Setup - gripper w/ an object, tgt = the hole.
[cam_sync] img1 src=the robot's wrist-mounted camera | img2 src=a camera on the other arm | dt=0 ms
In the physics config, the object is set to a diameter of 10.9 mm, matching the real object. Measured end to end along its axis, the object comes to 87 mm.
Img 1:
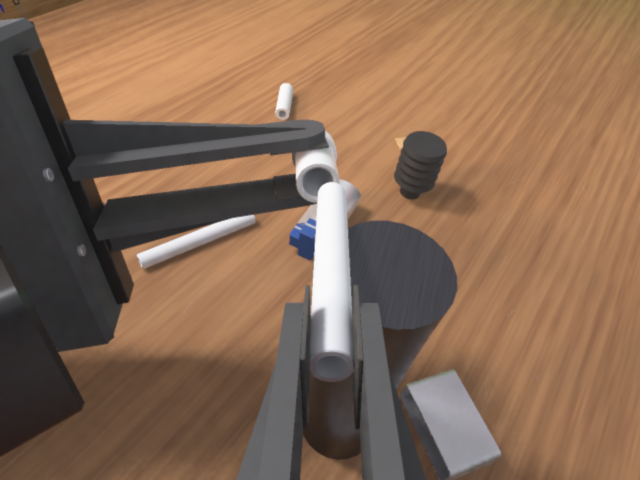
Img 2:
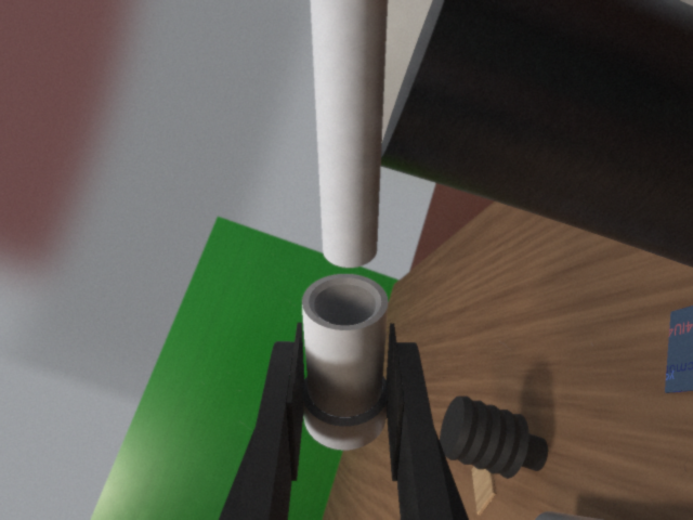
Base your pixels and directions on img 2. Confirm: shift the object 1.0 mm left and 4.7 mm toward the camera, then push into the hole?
Not yet. Tilt the object's back end 4.9° away from the camera, pivoting on its tip. Then make that move, and slide it straight in.
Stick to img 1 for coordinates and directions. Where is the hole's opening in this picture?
x=318, y=183
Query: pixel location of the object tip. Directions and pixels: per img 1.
x=331, y=195
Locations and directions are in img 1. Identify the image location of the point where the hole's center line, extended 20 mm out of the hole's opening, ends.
x=321, y=207
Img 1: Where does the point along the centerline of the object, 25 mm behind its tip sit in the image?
x=331, y=228
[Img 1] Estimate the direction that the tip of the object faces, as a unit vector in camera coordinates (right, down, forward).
[0.01, -0.55, 0.84]
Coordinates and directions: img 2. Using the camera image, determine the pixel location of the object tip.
x=350, y=249
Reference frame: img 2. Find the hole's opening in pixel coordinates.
x=345, y=300
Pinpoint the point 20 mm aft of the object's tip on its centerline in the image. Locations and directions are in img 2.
x=349, y=161
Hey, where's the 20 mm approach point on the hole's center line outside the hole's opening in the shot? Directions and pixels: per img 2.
x=345, y=216
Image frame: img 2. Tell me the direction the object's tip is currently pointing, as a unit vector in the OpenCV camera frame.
[0.00, 0.75, 0.67]
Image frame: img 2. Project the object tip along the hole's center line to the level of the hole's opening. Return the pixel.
x=349, y=285
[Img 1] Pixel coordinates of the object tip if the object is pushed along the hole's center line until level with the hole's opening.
x=330, y=184
